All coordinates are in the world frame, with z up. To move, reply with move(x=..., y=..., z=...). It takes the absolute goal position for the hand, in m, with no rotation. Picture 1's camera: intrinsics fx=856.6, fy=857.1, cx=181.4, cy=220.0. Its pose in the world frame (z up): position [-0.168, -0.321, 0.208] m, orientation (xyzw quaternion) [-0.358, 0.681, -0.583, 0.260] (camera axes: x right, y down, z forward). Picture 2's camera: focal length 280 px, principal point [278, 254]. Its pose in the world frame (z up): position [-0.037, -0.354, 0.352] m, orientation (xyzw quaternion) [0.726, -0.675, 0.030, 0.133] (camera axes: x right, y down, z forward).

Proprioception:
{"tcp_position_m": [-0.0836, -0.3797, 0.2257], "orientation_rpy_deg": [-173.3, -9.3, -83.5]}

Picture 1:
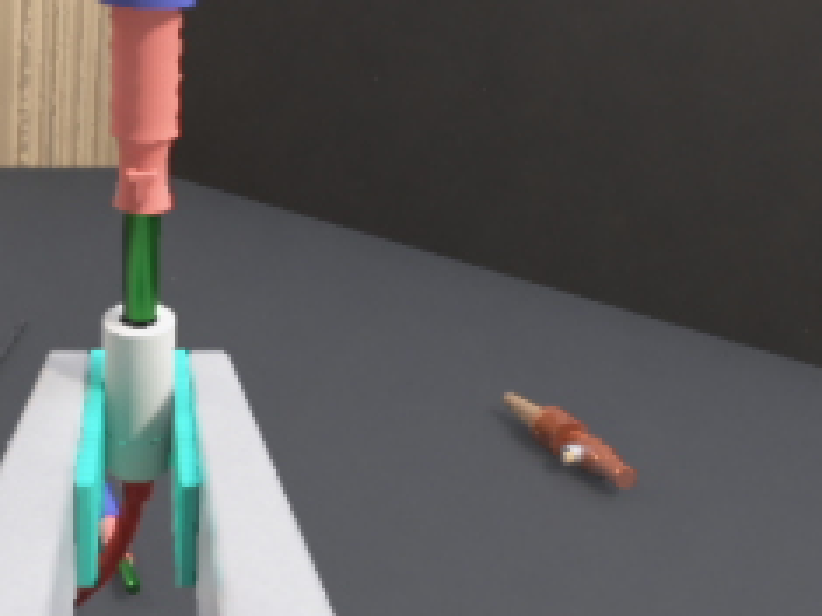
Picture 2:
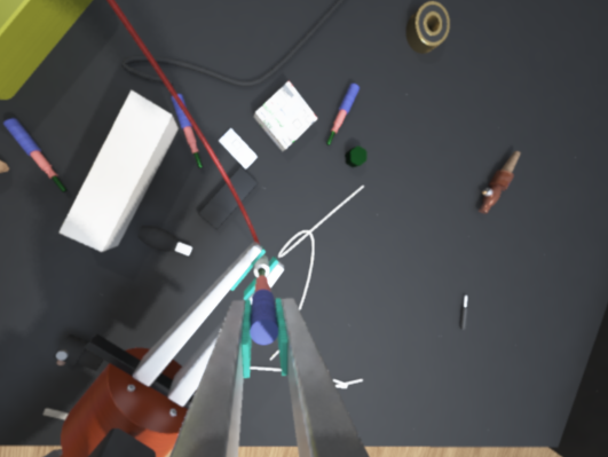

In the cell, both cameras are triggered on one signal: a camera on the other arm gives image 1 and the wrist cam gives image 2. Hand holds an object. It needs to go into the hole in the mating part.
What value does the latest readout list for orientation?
[-173.3, -9.3, -83.5]

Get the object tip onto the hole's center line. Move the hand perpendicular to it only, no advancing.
move(x=-0.0834, y=-0.3797, z=0.2257)
